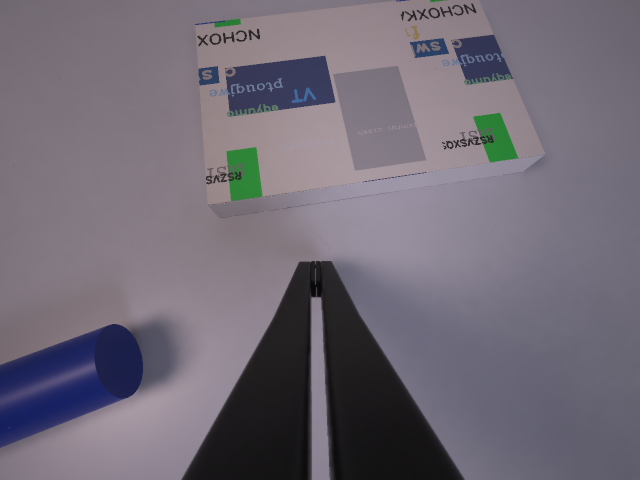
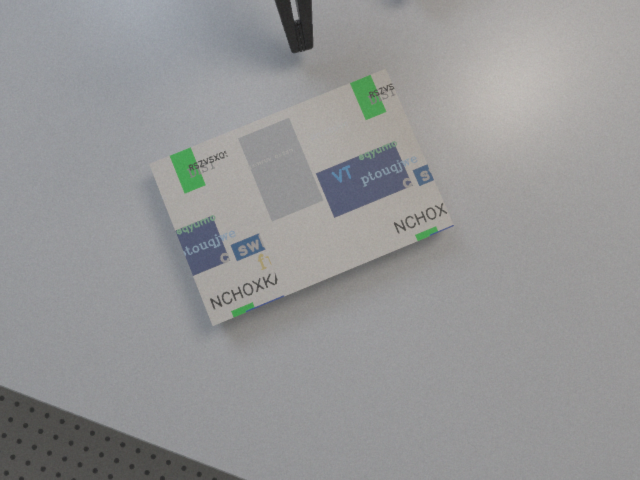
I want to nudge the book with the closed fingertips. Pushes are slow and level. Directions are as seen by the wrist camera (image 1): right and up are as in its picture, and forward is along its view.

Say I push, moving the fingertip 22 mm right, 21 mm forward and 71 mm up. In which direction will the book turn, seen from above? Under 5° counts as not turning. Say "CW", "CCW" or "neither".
neither

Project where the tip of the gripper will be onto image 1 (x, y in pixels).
[354, 142]
